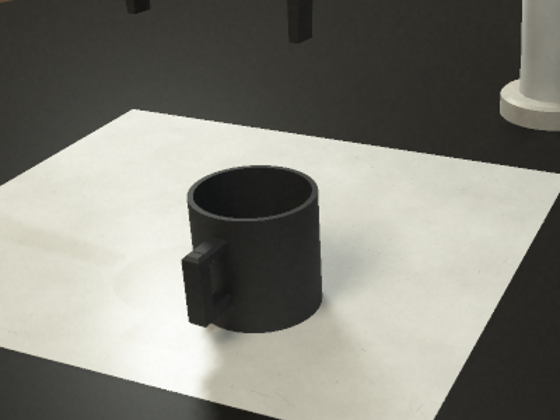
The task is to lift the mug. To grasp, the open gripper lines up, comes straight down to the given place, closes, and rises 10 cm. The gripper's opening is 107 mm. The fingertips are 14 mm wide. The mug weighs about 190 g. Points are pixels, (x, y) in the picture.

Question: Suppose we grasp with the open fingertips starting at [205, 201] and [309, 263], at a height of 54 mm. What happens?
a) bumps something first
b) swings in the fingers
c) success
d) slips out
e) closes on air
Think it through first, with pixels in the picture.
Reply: Way in: clear.
The fingers overlap it by 21 mm from their tips.
Width at the pads: 76 mm
Once gripped, the pads press on it head-on.
Weight: about 190 g
Center of mass: [252, 260], 0 mm horizontally from the middle of where it's gripped
The pads can hold that.
Answer: c
